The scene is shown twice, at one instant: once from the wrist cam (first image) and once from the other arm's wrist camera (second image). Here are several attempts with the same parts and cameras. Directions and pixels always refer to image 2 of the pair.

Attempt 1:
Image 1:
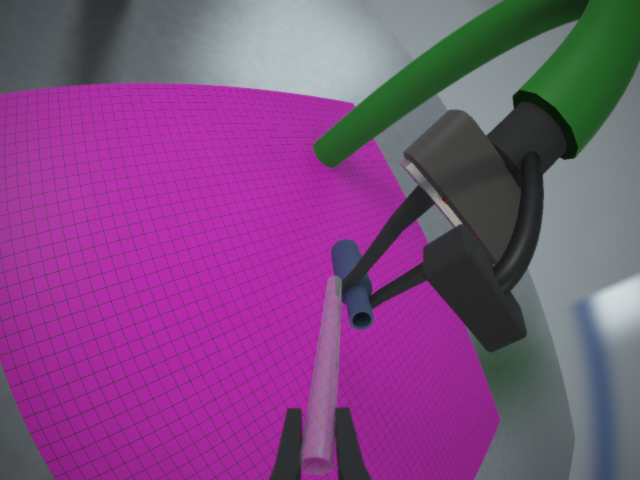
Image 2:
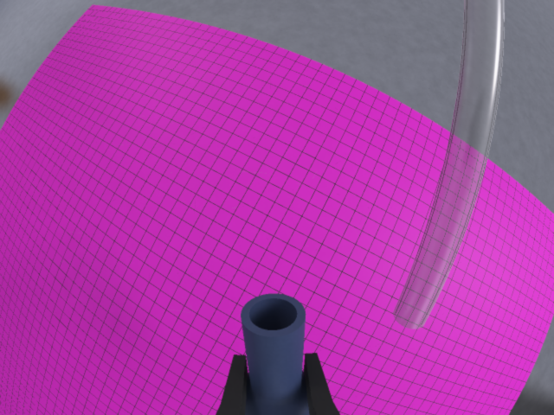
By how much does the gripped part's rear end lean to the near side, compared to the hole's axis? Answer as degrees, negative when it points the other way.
-2
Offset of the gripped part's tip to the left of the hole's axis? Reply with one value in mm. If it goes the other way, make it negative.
-34.2
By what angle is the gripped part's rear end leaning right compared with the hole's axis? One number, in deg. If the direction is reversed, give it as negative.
7
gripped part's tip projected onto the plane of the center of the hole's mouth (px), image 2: x=407, y=322

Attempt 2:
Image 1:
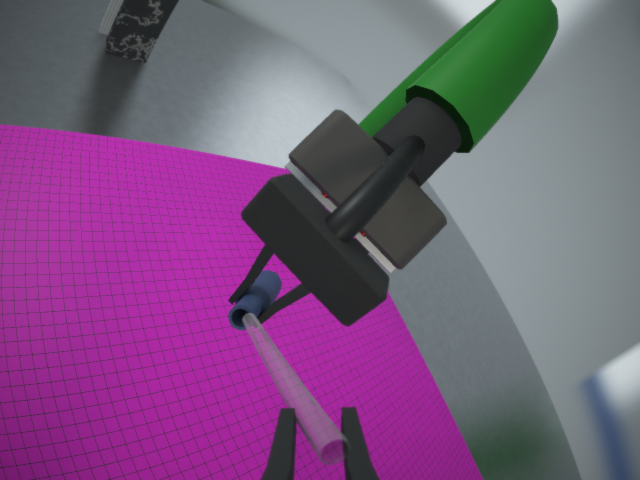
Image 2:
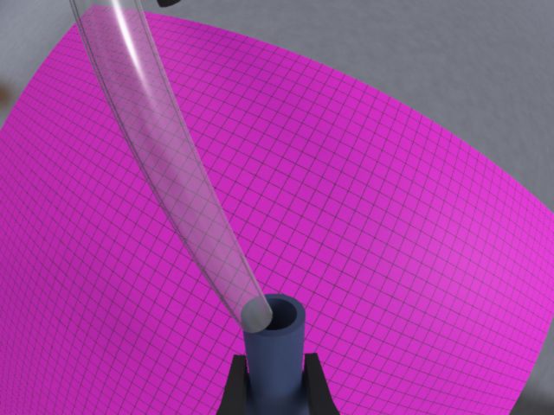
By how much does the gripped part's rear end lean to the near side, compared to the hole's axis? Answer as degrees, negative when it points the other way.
14
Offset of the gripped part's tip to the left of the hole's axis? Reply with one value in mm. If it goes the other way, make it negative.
4.6
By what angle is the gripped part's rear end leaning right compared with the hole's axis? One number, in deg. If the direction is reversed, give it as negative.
-14
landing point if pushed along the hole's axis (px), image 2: x=255, y=325
